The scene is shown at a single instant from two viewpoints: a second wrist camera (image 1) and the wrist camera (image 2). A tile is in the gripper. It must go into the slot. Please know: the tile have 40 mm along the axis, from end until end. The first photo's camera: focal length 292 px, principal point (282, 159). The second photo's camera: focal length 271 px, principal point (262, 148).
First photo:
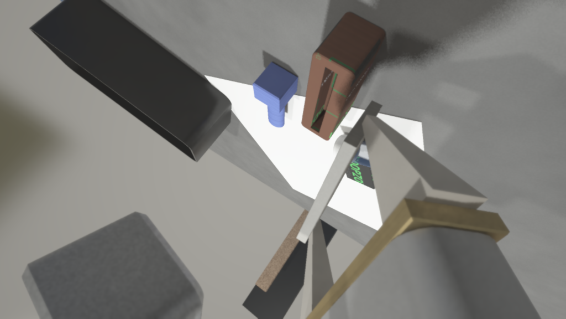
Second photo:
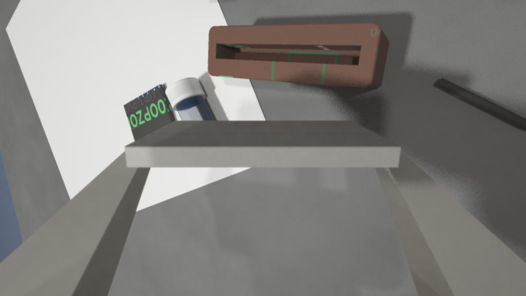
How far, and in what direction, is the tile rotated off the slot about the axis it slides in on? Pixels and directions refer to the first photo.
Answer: 4 degrees counterclockwise
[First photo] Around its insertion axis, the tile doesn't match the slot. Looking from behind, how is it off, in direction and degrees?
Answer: Counter-clockwise by 4°
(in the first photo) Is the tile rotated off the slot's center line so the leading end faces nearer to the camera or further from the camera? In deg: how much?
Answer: 30° further
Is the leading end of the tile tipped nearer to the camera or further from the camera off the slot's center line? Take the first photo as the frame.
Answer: further
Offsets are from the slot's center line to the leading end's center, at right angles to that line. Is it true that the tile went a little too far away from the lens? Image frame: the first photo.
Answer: No
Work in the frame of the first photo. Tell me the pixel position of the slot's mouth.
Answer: (321, 106)
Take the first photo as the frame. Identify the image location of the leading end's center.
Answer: (349, 155)
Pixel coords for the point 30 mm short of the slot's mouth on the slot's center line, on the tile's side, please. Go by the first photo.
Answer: (293, 144)
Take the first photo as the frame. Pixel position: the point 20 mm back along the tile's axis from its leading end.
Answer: (336, 175)
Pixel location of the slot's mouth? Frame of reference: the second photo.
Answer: (278, 53)
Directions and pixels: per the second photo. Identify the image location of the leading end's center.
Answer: (263, 127)
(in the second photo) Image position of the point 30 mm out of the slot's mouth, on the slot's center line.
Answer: (238, 42)
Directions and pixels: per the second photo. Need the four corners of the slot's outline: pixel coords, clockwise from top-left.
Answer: (216, 43), (361, 45), (358, 65), (215, 58)
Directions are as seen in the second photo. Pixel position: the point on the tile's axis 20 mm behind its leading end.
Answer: (263, 139)
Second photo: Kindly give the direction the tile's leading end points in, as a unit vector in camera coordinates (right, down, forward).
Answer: [0.00, -0.26, 0.97]
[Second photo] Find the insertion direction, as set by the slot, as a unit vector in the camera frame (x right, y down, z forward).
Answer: [0.49, -0.18, 0.85]
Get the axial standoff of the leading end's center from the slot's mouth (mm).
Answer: 19.9
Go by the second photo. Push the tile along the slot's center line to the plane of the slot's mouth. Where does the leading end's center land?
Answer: (285, 122)
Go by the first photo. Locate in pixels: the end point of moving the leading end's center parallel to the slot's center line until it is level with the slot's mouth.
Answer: (367, 127)
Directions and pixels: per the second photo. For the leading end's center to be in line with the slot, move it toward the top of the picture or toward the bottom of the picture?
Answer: up
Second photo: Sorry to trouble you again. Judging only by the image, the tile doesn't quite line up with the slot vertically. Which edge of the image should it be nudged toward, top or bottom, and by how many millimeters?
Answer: Top, 29.5 mm
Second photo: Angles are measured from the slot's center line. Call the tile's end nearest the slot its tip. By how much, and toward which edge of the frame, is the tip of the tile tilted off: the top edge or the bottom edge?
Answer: 2° toward the top edge
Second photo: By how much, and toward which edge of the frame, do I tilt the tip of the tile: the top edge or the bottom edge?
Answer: 2° toward the bottom edge
